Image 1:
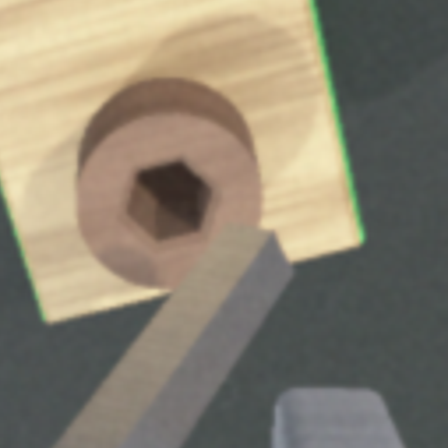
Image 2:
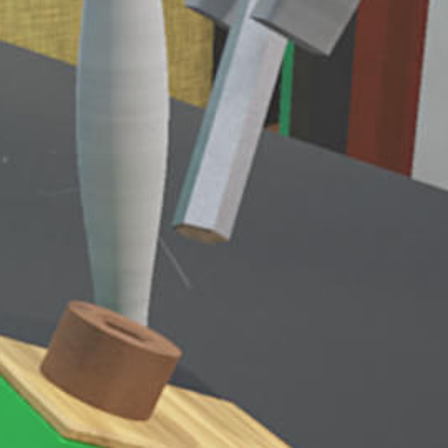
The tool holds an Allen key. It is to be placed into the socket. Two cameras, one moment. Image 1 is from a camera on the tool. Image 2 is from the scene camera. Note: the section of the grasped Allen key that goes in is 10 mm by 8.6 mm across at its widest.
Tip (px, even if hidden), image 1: (250, 261)
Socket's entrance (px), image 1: (169, 204)
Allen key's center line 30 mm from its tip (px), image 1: (155, 394)
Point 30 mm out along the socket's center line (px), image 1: (177, 318)
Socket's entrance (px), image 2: (124, 328)
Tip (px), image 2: (199, 236)
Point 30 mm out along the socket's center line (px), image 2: (197, 172)
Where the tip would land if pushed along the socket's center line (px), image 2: (147, 345)
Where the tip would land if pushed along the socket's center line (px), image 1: (237, 187)

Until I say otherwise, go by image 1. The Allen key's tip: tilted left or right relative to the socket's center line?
Right

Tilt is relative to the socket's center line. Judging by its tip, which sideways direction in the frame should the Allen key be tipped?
Left

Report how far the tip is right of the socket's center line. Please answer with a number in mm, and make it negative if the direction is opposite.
8.0

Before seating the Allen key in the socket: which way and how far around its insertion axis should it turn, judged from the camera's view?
counterclockwise 16°

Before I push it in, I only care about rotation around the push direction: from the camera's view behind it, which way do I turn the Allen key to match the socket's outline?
Counterclockwise

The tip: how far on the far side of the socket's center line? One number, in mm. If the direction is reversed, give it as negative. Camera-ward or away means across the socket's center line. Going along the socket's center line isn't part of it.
-1.0

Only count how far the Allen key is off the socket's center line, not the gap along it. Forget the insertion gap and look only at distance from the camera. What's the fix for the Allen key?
Move it away from the camera.

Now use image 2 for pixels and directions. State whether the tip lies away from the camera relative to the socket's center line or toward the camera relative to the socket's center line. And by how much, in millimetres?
Toward, 6.5 mm
